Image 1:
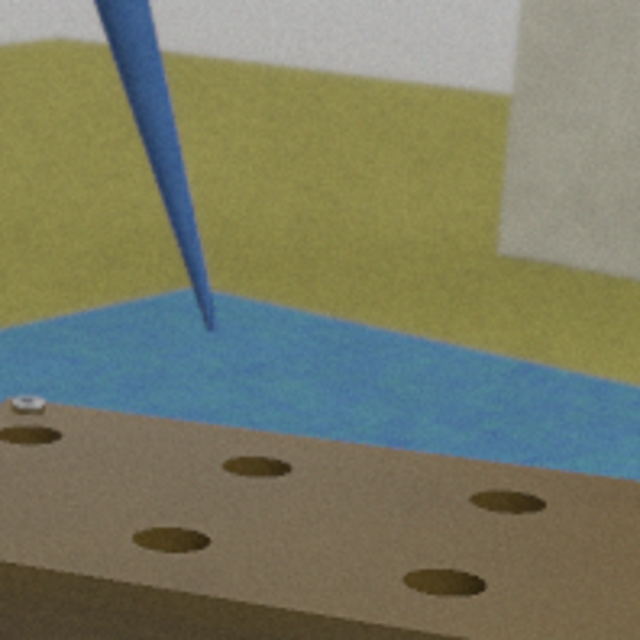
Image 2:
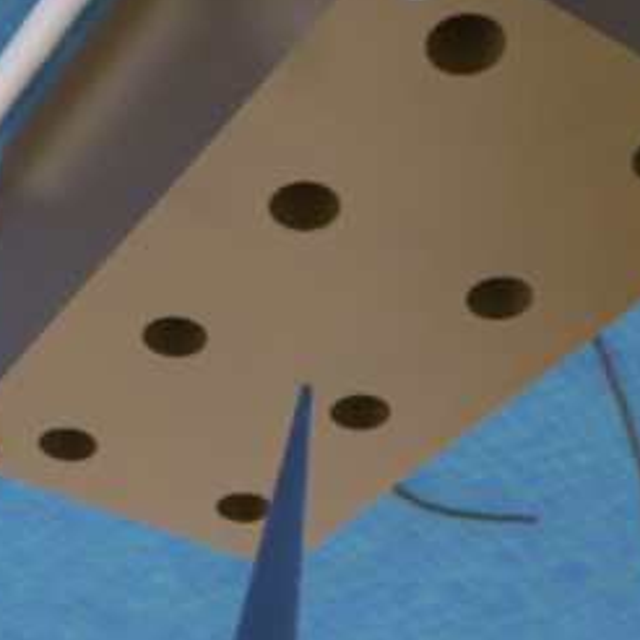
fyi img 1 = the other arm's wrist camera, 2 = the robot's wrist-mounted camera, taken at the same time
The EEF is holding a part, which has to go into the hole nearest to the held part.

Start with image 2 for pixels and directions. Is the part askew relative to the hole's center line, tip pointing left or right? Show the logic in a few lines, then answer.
Tip at [306, 388]
30 mm back along its center line: [280, 552]
If it were straight, that would be at [308, 611]
The difference has a component of 27.2 px left
At about 9.3 px/mm, that's 27.2 / 9.3 = 2.9 mm
Its back end leans asin(2.9 / 30) = 6° that way, so its tip points right
Answer: right
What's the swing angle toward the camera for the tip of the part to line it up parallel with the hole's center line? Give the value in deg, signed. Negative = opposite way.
+19
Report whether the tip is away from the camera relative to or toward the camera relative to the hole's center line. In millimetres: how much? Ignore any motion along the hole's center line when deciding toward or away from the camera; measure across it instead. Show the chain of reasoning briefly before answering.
Image 2: tip at [306, 388], hole at [304, 206]
Image 1: tip at [212, 329], hole at [171, 539]
Let g be the gap along the axis, d the offset away from image 2's camera, and s the offset to the right in image 2
s ≈ 0.1 mm
In image 2 it looks 22.6 mm out along the axis: 0.73 g + 0.69 d = 22.6
In image 1 it looks 3.9 mm across the axis (right is positive): 0.96 d - 0.27 s = 3.9
Solving: g = 27.1 mm, d = 4.1 mm
Answer: away, 4.1 mm
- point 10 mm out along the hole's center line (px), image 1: [174, 464]
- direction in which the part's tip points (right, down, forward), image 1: [0.31, 0.84, 0.44]
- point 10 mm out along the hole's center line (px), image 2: [305, 262]
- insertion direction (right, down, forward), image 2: [0.00, -0.72, 0.70]
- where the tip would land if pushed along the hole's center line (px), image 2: [305, 227]
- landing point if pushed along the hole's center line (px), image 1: [202, 538]
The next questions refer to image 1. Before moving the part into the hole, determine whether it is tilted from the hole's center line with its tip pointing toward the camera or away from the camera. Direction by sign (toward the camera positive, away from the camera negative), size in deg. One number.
-11
